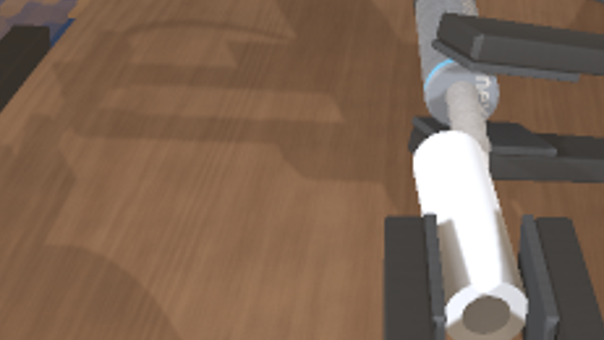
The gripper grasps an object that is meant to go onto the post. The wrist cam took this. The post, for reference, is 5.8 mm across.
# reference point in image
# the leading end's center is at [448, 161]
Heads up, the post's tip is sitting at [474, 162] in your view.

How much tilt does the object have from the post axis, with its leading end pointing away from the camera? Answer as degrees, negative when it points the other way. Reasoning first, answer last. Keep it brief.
If it were straight, the object would be seen about 26° from end-on
It's seen about 33° from end-on
Its rear end leans 33 - 26 = 7° farther from the camera, so its leading end points closer to the camera
Answer: -7
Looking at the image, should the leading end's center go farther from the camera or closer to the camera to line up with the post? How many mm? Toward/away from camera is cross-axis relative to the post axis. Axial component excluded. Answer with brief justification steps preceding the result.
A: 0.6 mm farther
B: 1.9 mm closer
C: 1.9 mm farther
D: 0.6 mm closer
Leading end at [448, 161], post at [474, 162]
Gap along the axis ≈ 2.0 mm
Pushed straight on, it lands at [447, 155]
Its miss has a component of 11.1 px closer to the camera
Scale that way ≈ 5.84 px/mm
Offset = 11.1 / 5.84 = 1.9 mm
Answer: C
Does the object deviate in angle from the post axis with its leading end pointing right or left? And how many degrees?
Left, 3 deg
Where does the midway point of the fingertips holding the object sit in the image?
[476, 255]
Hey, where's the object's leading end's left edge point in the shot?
[413, 167]
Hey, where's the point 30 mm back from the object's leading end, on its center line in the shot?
[478, 283]
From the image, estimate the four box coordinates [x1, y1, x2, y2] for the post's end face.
[460, 149, 489, 175]
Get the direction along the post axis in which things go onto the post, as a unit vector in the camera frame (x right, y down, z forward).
[0.01, -0.53, 0.85]
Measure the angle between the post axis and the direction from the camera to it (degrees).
27 deg
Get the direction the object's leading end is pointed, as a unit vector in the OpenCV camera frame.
[-0.07, -0.61, 0.79]
